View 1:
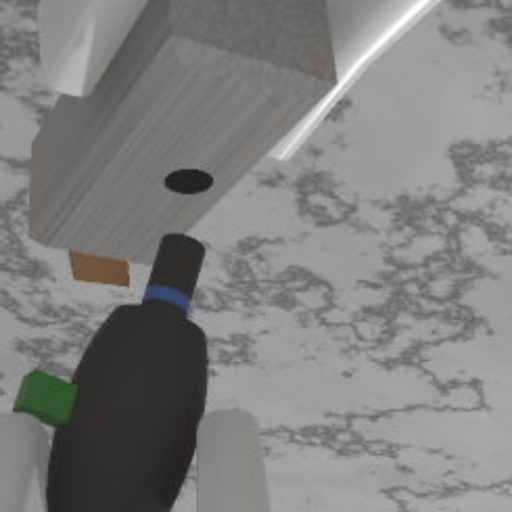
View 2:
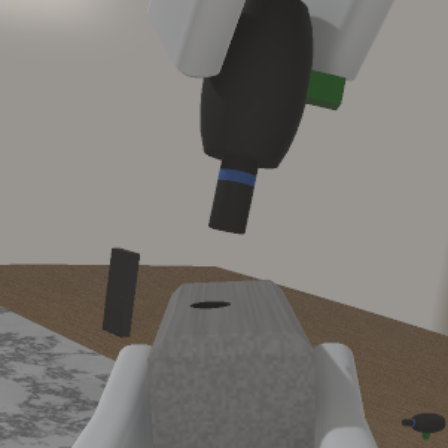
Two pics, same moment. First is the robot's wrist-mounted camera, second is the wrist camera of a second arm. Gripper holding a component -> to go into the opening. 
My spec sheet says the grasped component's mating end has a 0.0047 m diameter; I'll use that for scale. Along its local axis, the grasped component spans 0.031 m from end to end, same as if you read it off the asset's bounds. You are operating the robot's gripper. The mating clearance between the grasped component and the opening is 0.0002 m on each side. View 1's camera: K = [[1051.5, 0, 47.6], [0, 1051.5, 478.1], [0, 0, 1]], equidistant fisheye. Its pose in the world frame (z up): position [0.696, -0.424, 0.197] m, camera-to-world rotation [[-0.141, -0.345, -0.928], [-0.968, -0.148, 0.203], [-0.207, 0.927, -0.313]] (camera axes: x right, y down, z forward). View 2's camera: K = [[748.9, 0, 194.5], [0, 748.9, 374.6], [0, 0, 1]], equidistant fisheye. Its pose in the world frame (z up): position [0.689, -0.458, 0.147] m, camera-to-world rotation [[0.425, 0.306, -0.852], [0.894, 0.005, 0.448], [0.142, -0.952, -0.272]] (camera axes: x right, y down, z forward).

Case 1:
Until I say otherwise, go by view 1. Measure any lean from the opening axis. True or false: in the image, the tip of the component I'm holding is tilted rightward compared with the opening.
True

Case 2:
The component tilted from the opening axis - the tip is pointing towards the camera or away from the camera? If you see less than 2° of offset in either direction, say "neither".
neither

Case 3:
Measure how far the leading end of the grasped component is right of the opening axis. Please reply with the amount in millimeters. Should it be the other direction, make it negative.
-0.7

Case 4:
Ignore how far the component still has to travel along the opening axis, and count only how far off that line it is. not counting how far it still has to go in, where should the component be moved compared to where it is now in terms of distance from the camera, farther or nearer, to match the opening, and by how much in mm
farther, 4.3 mm

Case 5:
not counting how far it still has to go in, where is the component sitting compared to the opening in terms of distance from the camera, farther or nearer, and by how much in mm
nearer, 4.3 mm
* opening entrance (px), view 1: (188, 181)
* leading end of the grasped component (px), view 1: (183, 244)
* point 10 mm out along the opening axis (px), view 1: (191, 262)
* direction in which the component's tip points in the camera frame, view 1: [0.30, -0.93, 0.19]
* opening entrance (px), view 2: (210, 304)
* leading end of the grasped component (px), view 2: (226, 230)
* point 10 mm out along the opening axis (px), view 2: (206, 229)
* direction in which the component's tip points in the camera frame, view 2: [-0.20, 0.97, 0.13]
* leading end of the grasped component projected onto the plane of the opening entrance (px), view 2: (229, 308)
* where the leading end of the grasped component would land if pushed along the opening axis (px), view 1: (181, 161)

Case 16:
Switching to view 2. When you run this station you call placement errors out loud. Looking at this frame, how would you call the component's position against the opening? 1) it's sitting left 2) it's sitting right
2

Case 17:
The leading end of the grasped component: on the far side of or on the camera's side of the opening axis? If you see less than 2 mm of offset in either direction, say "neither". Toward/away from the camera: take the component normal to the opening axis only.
camera's side

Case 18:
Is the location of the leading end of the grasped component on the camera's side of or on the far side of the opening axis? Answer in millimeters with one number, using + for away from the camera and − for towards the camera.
-3.5
